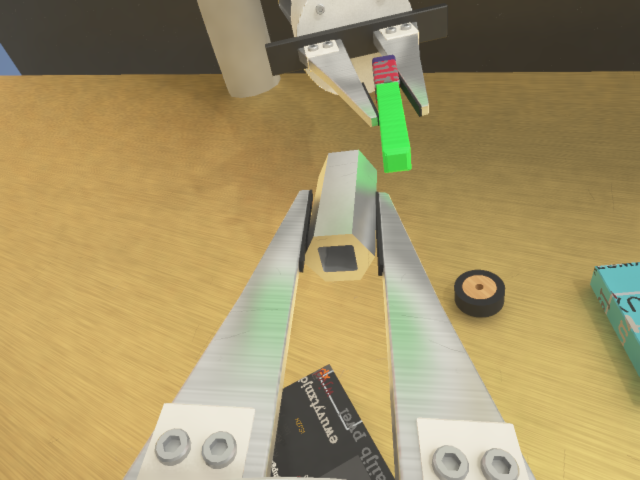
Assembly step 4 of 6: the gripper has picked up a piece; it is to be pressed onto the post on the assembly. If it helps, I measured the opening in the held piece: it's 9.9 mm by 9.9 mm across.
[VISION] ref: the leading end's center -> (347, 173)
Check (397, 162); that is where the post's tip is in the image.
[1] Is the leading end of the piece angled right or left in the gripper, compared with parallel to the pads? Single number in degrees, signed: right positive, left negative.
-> +3
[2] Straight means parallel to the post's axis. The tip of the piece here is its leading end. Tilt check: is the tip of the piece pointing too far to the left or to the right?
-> right
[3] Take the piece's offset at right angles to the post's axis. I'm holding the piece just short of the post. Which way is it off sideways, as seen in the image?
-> Left.
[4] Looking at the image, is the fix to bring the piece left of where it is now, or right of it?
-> The fix is to bring it right.
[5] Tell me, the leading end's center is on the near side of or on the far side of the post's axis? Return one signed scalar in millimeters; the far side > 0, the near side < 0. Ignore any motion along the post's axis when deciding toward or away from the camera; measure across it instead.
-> +1.2
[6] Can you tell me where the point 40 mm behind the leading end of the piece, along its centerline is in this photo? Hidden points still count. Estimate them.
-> (338, 253)
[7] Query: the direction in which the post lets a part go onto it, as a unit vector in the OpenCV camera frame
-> [0.06, -0.68, 0.73]
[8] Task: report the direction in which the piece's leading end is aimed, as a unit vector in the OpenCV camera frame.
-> [0.11, -0.67, 0.73]
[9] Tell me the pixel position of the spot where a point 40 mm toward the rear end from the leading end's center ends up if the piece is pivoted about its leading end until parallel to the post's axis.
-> (346, 253)
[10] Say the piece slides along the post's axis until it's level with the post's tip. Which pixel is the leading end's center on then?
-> (347, 169)
